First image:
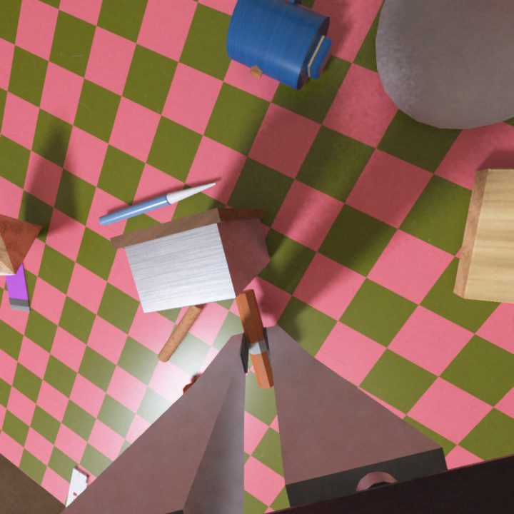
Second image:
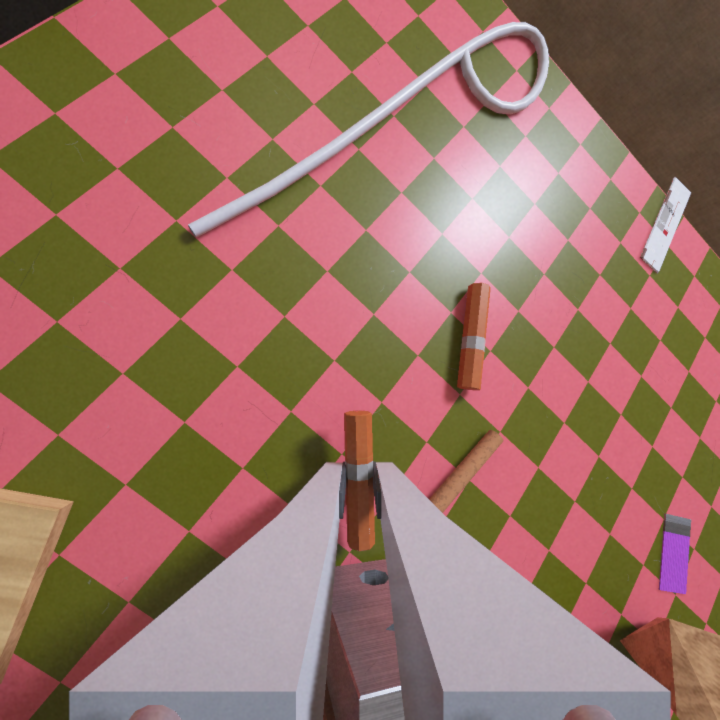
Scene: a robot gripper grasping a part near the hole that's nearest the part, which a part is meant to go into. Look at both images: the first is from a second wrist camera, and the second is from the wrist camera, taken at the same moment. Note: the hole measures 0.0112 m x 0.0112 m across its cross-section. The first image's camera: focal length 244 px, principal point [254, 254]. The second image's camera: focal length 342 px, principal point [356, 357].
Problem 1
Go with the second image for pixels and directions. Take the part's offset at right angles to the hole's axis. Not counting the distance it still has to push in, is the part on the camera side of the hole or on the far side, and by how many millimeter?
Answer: On the far side, 1.2 mm.

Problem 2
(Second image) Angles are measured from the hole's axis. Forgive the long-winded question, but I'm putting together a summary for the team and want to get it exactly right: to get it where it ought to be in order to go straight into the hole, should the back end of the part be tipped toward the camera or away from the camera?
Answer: Away

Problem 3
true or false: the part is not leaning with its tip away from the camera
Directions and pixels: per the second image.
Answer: false

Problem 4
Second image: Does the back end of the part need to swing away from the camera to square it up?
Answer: Yes

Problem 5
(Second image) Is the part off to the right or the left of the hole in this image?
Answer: The left

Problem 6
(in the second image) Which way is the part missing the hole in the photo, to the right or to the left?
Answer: It's missing it to the left.
